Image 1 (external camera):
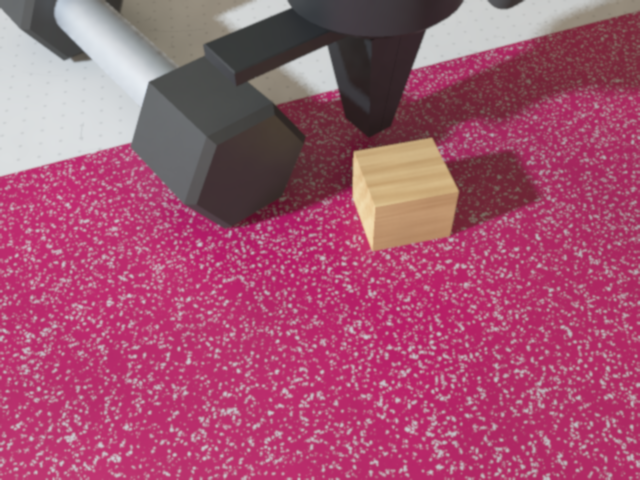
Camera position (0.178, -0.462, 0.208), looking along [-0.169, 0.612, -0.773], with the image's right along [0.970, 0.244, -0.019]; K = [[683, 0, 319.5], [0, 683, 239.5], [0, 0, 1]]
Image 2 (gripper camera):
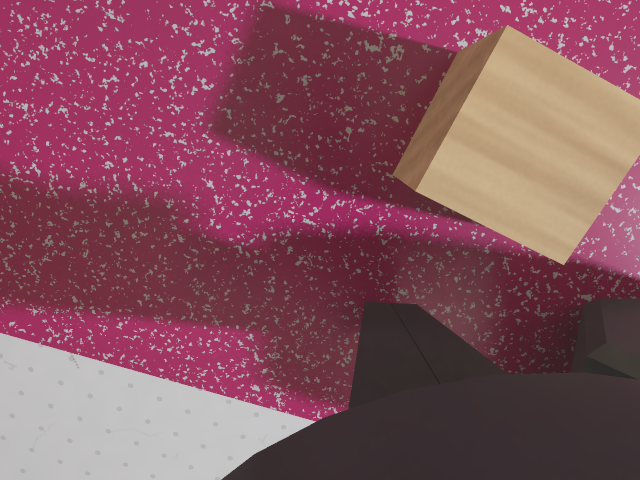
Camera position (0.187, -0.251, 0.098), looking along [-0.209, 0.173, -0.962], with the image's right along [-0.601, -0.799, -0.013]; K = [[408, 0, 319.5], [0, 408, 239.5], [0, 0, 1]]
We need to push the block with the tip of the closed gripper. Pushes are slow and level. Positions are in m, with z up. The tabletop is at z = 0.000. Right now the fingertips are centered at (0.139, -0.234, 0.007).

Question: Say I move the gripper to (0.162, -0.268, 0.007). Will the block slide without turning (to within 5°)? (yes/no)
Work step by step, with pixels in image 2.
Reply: The push goes from (387, 332) to (453, 173).
In image 2, it goes mostly up.
The center of mass is at (506, 149). Projected to the push's height, it's at (495, 148).
The push's line passes left of the center of mass.
Pushing up, left of the center of mass, turns it clockwise.
Answer: no

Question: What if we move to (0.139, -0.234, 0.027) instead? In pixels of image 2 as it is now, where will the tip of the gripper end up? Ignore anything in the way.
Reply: (401, 379)

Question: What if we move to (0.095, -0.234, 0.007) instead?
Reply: (478, 449)

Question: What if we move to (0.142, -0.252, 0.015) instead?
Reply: (453, 293)

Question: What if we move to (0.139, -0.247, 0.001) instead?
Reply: (426, 292)

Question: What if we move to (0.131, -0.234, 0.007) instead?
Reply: (405, 355)
